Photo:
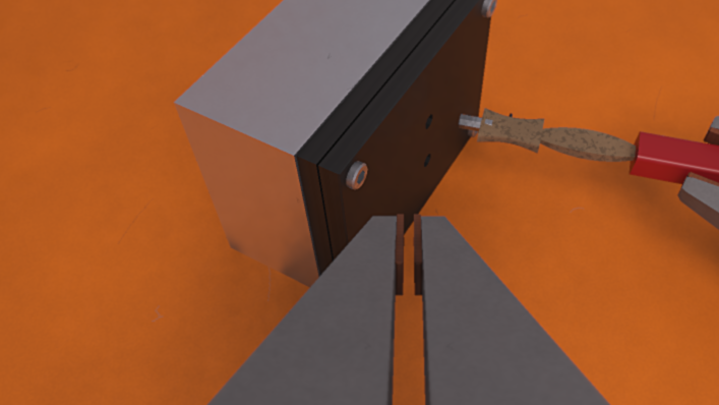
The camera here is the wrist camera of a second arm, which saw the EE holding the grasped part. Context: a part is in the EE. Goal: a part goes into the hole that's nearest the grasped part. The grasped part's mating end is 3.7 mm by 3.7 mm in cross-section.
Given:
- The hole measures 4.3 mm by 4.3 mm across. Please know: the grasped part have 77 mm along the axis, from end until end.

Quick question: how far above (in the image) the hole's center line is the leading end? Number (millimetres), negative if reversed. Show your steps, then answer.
Leading end at [459, 120], hole at [429, 121]
Gap along the axis ≈ 7.8 mm
Pushed straight in, it lands at [434, 111]
Its miss has a component of 12.0 px up in the image
Scale that way ≈ 3.64 px/mm
Offset = 12.0 / 3.64 = 3.3 mm
Answer: 3.3
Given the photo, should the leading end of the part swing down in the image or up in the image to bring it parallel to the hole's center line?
Up
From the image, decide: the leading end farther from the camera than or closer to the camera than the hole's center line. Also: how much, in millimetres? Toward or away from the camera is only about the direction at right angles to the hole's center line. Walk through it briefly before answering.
Leading end at [459, 120], hole at [429, 121]
Gap along the axis ≈ 7.8 mm
Pushed straight in, it lands at [434, 111]
Its miss has a component of 1.7 px farther from the camera
Scale that way ≈ 1.11 px/mm
Offset = 1.7 / 1.11 = 1.5 mm
Answer: Farther, 1.5 mm
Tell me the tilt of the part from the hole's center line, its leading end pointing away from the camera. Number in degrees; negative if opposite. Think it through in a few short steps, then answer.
If it were straight, the part would be seen about 74° from end-on
It's seen about 85° from end-on
Its back end leans 85 - 74 = 11° farther from the camera, so its leading end points closer to the camera
Answer: -11
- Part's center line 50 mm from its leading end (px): [642, 154]
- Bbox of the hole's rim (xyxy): [425, 114, 432, 129]
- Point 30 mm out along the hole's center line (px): [528, 161]
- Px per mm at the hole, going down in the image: 3.6
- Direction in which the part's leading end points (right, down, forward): [-0.97, -0.20, 0.13]
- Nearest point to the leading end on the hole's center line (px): [453, 131]
